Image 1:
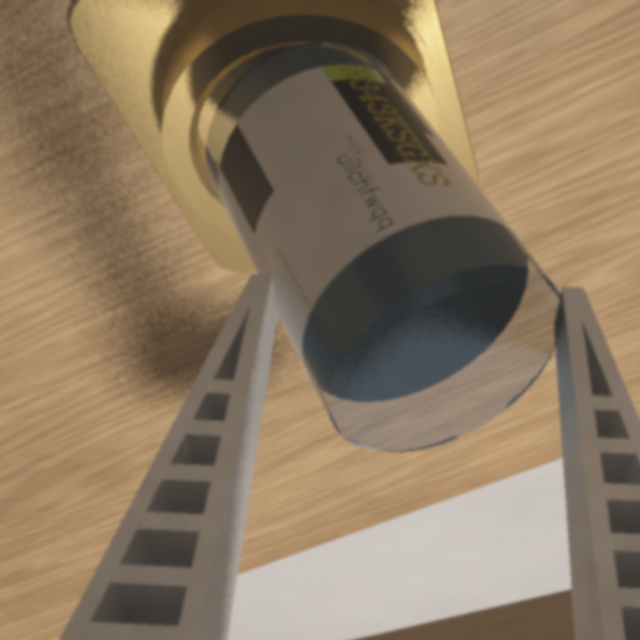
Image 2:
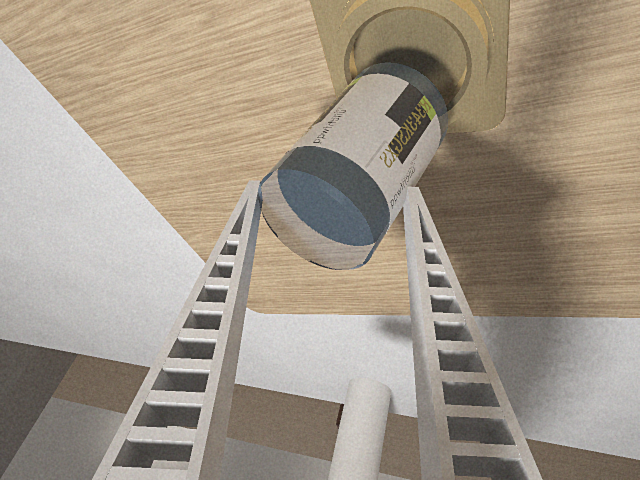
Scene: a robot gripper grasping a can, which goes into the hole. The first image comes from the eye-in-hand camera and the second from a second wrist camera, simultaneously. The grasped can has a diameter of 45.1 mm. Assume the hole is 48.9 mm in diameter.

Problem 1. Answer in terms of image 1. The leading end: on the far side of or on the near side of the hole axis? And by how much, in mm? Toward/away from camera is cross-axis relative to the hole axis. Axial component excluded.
Near side, 11 mm

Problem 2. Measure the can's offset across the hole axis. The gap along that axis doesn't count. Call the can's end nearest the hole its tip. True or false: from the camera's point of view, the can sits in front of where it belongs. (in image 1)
True

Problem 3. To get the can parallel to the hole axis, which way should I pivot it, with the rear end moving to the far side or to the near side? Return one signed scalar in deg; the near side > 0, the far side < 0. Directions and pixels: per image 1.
1

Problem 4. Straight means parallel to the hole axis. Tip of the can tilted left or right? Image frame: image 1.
Left
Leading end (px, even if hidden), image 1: (304, 135)
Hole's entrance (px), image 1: (303, 145)
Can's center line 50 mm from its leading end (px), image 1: (399, 286)
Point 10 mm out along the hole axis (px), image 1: (308, 172)
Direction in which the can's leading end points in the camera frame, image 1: [-0.41, -0.73, 0.55]
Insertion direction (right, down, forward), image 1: [-0.16, -0.78, 0.60]
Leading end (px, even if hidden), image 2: (397, 111)
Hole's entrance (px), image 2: (405, 71)
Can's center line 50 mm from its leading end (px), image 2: (342, 185)
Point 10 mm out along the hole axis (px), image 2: (402, 85)
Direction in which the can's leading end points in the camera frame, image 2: [0.49, -0.69, 0.54]
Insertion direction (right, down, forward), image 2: [0.25, -0.77, 0.59]
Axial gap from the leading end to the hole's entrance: 12 mm
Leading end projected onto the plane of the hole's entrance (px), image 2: (401, 95)
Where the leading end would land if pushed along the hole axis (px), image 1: (299, 102)
